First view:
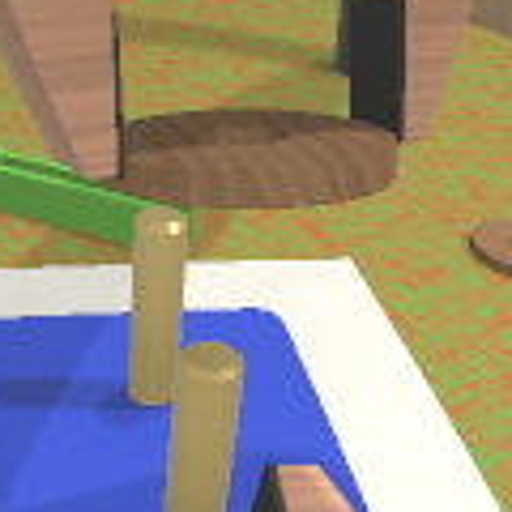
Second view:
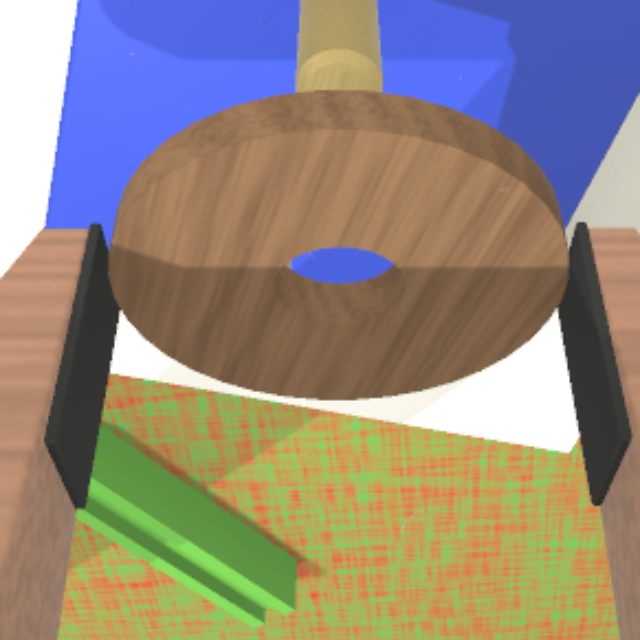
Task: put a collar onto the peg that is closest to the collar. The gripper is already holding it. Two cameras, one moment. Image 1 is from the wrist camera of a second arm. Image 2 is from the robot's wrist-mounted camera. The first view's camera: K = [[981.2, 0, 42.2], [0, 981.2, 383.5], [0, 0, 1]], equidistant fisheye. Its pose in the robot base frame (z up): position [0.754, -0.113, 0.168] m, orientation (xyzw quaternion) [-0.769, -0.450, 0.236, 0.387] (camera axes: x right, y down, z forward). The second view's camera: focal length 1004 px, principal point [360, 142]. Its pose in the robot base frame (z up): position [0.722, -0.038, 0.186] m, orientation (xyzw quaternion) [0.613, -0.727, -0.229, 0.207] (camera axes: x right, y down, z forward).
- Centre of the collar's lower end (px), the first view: [245, 168]
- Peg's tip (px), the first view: [211, 355]
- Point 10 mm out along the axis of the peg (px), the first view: [216, 303]
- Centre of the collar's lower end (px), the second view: [339, 246]
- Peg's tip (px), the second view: [339, 92]
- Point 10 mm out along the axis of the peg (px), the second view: [339, 136]
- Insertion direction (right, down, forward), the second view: [-0.02, -0.59, 0.81]
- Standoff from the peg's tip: 35.5 mm
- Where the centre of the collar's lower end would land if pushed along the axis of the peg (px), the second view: [338, 59]
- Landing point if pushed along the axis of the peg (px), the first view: [225, 371]
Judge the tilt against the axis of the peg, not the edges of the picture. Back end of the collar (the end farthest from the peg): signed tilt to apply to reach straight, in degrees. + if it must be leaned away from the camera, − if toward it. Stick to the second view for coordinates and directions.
-11°
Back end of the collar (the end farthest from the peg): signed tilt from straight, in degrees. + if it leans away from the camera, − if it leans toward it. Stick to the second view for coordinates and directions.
11°
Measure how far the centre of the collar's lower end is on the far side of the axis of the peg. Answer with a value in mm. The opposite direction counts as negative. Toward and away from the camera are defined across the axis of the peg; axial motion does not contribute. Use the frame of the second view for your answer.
-5.0
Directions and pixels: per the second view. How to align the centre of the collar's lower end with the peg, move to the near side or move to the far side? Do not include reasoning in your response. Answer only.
Far side
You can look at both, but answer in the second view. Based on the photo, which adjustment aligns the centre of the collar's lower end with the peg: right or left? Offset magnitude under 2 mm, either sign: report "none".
none
